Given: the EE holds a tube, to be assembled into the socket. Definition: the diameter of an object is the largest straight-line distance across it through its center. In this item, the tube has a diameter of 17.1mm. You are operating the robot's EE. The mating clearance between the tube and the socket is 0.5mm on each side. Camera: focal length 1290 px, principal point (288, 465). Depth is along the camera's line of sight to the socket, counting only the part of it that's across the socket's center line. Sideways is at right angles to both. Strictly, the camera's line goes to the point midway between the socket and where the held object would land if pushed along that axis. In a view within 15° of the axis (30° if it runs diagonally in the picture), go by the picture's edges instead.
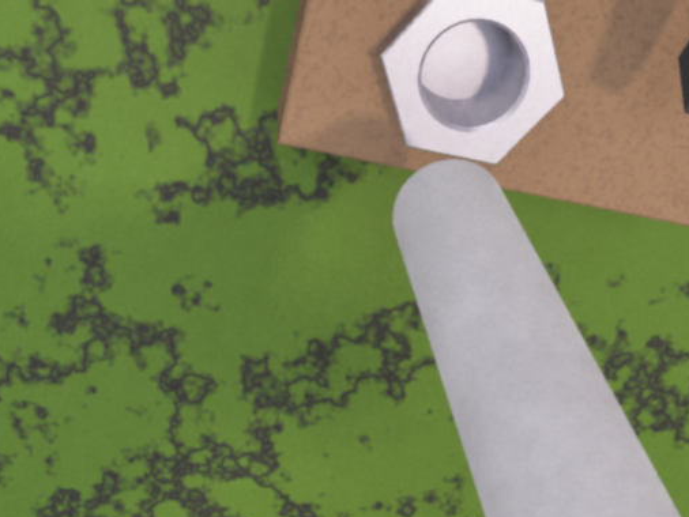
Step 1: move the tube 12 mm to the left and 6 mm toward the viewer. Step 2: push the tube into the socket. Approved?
No. That move goes the wrong way. Tilt the tube's rear end 2° toward the viewer, pivoting on its tip. Move the tube 12 mm to the right and 6 mm toward the viewer. Then guide it straight in.
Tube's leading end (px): (448, 214)
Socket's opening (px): (474, 76)
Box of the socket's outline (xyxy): [422, 22, 526, 128]
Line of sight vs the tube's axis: 23°

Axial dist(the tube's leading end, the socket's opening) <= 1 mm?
No
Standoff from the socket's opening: 38 mm
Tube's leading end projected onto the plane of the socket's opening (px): (423, 139)
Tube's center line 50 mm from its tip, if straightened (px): (498, 359)
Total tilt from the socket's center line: 2°
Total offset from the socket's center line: 14 mm
